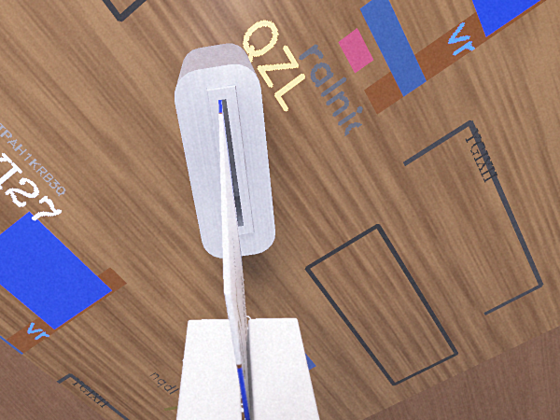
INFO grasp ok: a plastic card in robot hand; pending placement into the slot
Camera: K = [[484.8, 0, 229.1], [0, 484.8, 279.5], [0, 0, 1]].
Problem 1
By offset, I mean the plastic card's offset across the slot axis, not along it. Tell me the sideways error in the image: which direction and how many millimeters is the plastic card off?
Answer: Left, 1.2 mm
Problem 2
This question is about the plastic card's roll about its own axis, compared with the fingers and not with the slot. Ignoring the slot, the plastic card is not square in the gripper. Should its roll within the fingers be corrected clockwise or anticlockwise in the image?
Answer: Clockwise
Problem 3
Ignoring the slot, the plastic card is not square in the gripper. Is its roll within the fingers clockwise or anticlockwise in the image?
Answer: Anticlockwise
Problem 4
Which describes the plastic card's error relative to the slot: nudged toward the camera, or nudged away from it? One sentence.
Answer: It's nudged toward the camera.
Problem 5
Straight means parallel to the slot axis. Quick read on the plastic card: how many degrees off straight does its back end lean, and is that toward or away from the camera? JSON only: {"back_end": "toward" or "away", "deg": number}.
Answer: {"back_end": "away", "deg": 5}
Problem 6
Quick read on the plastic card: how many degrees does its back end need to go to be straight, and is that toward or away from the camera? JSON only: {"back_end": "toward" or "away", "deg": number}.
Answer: {"back_end": "toward", "deg": 5}
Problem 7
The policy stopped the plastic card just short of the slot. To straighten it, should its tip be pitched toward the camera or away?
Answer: Its tip should be pitched away from the camera.
